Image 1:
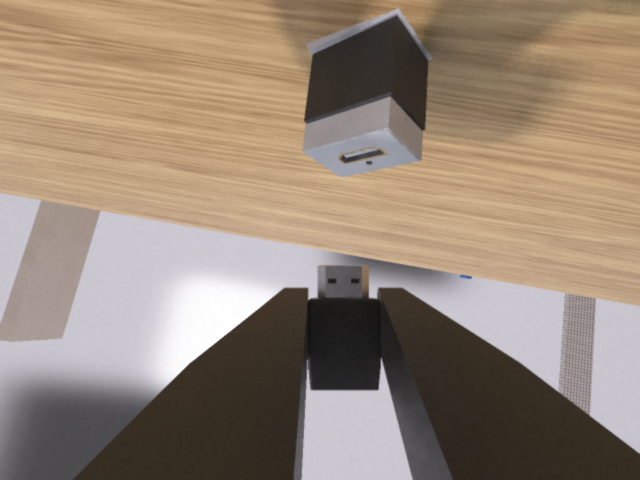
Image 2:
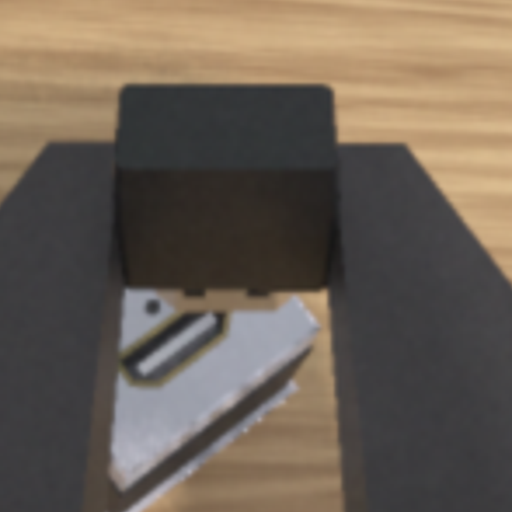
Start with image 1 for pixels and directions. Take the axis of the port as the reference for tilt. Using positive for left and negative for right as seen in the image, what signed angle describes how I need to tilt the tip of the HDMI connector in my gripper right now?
-6°
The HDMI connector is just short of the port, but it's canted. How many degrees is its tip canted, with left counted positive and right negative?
+6°
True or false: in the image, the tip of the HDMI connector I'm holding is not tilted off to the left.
False
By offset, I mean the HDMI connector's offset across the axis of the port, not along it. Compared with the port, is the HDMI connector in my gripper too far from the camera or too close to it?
It's too close to the camera.
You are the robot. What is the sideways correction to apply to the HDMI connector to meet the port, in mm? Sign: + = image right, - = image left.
+2.0 mm
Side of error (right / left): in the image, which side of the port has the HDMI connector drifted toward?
Left
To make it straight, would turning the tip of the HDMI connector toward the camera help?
No
